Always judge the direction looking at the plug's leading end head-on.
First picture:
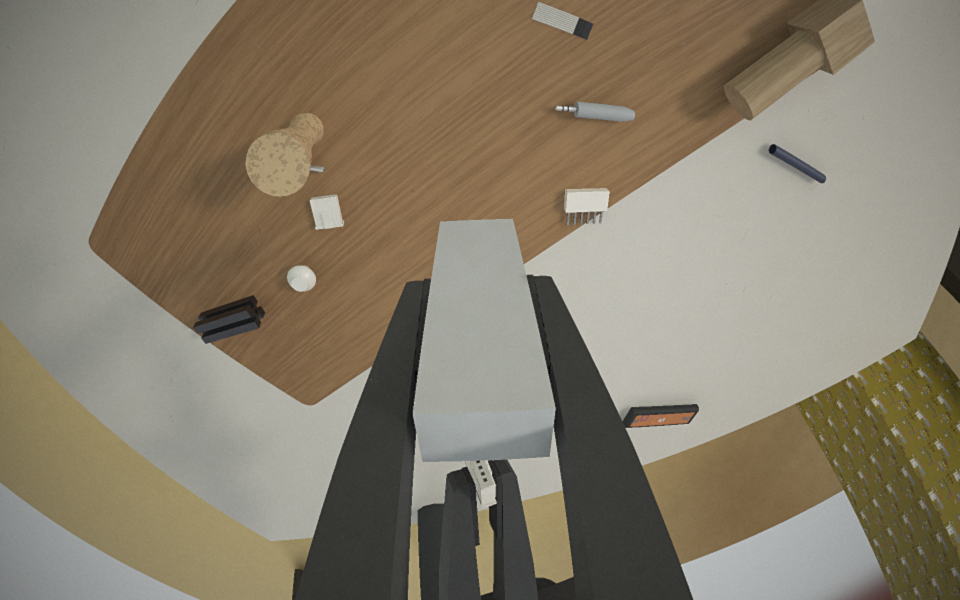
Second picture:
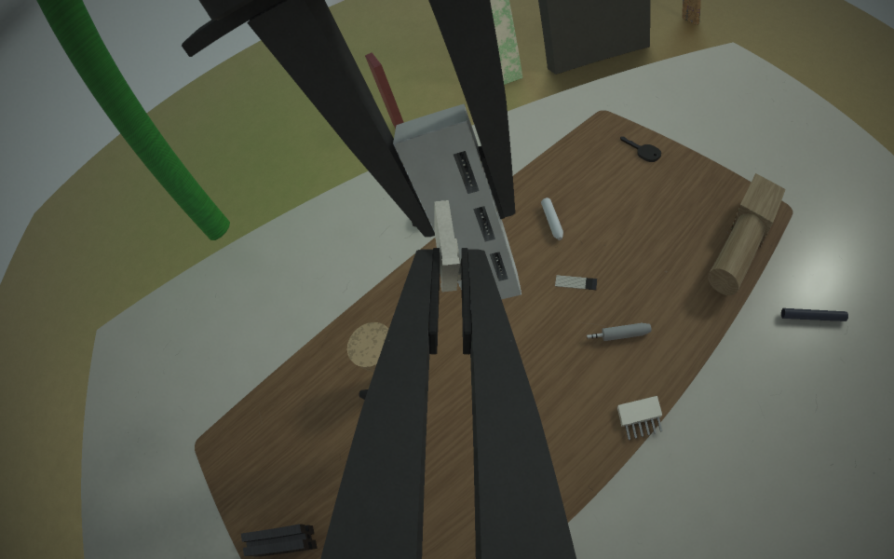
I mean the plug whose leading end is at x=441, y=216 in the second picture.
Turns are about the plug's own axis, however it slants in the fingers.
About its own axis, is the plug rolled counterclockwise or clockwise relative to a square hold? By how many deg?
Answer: 1.8° counterclockwise
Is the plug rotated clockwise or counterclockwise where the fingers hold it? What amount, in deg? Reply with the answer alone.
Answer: 1.8° counterclockwise
